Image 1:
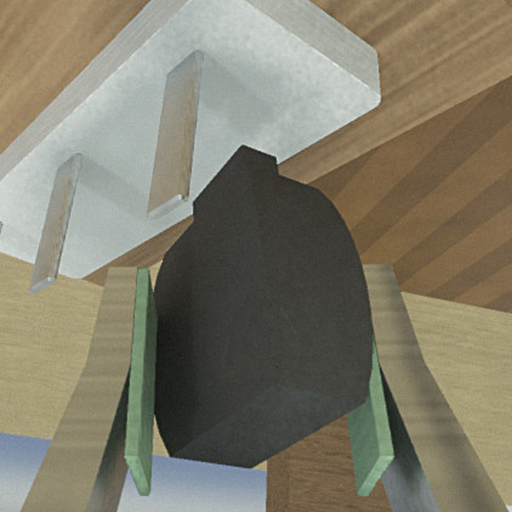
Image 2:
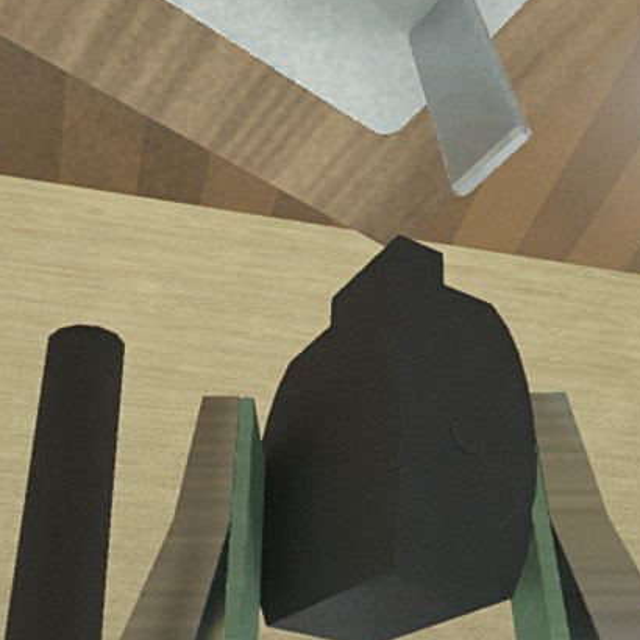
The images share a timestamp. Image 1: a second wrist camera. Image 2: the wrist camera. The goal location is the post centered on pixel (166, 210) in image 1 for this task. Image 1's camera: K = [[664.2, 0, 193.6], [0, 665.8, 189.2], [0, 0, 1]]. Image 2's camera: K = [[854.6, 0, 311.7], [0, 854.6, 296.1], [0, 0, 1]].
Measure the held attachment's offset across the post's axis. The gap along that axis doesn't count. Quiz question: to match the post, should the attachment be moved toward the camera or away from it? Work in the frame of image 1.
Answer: Away from it
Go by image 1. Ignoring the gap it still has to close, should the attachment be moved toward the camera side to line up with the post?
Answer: No
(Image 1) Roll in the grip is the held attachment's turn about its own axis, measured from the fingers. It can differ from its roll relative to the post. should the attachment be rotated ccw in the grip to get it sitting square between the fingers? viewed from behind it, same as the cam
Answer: yes
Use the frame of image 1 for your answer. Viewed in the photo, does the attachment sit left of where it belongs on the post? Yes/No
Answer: No
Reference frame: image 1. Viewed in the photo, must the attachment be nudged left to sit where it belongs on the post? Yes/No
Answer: Yes
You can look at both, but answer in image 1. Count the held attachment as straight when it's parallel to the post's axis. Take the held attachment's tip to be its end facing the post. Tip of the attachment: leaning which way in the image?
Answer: Left
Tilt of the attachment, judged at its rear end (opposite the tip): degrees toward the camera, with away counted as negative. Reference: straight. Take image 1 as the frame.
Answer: 9°
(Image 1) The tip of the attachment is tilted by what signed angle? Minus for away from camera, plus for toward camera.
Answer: -9°
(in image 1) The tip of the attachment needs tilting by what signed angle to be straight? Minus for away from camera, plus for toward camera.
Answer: +9°
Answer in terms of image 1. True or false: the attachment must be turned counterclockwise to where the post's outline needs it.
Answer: False
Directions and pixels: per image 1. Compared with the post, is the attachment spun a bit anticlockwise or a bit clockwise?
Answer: anticlockwise
